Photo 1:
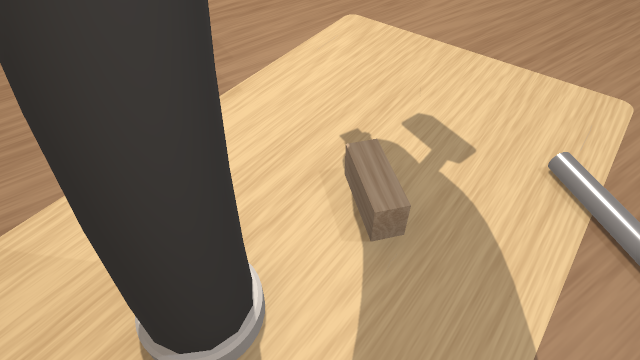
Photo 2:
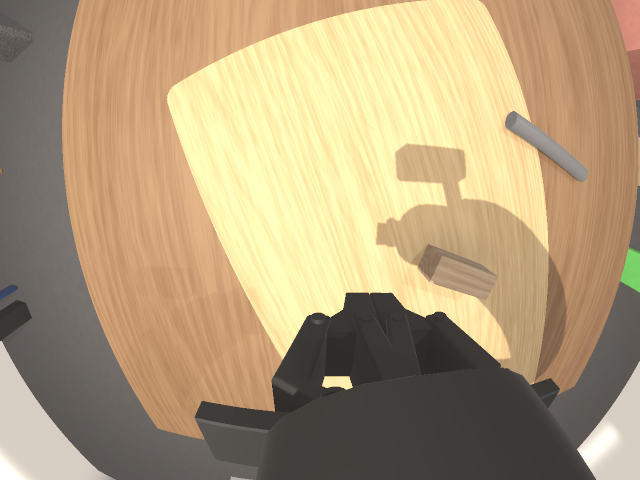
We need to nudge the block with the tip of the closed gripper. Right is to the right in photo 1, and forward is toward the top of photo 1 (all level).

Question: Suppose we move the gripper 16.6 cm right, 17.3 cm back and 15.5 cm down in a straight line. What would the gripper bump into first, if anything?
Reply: Nothing
